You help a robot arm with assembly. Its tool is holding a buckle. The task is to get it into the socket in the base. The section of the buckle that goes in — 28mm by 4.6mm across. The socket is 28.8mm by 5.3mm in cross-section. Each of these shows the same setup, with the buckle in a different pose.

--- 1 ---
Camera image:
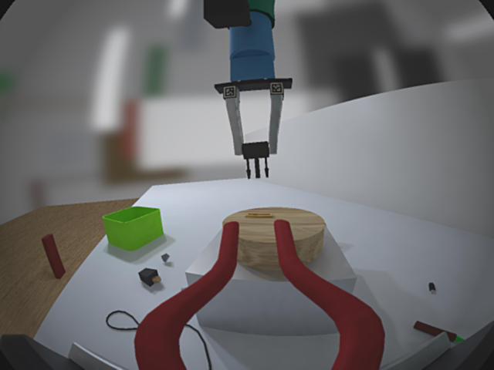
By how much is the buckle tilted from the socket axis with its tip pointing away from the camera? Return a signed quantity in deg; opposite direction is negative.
-3
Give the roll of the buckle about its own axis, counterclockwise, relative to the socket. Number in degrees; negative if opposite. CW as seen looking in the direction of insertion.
1
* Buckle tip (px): (258, 178)
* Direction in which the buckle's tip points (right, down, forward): [0.08, 0.99, 0.09]

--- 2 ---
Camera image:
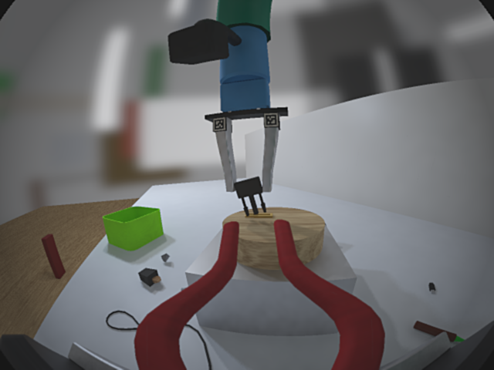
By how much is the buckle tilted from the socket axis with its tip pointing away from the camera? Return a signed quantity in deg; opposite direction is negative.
1
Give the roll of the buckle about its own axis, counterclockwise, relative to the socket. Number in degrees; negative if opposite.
-4
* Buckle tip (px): (256, 213)
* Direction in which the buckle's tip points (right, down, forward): [0.29, 0.95, 0.14]

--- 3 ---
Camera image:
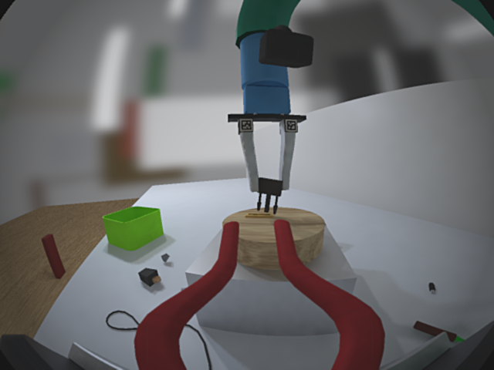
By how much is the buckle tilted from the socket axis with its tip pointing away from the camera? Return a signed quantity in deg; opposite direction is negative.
3
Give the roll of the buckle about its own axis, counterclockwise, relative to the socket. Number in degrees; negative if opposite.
-12
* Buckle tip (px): (266, 212)
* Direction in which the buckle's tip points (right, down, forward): [-0.10, 0.98, 0.20]

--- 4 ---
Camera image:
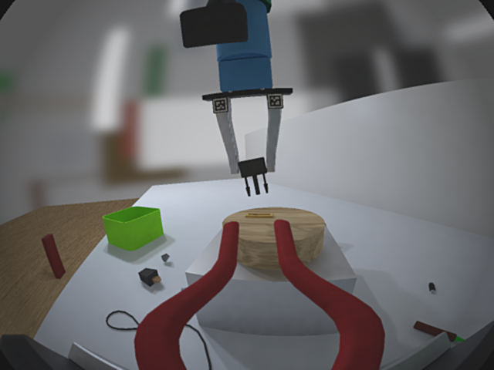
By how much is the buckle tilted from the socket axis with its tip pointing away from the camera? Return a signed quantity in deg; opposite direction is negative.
4
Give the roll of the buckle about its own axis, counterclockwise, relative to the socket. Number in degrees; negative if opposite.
5
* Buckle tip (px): (258, 194)
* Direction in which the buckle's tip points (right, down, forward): [0.21, 0.96, 0.20]

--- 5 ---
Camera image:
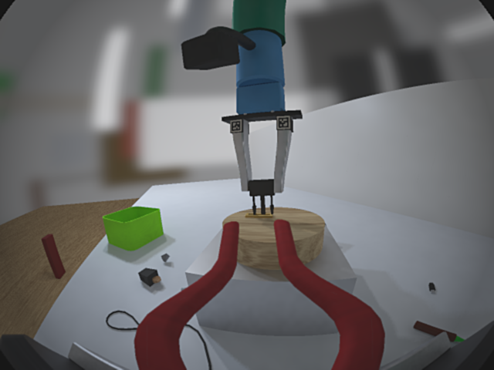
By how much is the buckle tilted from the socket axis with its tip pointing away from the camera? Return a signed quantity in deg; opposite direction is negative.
1
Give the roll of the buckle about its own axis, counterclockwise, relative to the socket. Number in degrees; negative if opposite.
1
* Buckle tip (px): (263, 214)
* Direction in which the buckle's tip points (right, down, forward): [0.07, 0.98, 0.16]

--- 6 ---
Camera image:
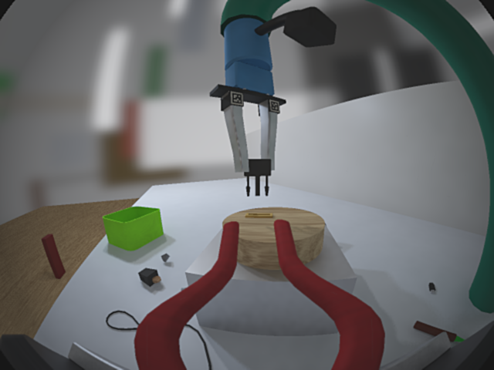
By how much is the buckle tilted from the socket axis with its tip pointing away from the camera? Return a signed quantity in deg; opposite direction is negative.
5
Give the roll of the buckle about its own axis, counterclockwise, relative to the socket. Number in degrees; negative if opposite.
12
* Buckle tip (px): (257, 195)
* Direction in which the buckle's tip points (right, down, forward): [0.01, 0.97, 0.22]

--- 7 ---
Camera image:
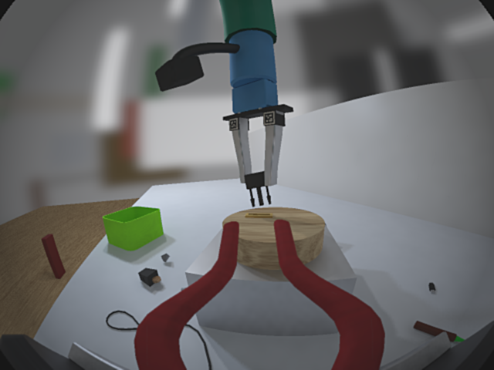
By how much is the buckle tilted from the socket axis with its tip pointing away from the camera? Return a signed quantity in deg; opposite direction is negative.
-8
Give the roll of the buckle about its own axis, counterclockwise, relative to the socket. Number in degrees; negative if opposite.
-4
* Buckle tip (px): (261, 205)
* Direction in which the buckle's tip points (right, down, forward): [0.19, 0.98, -0.01]
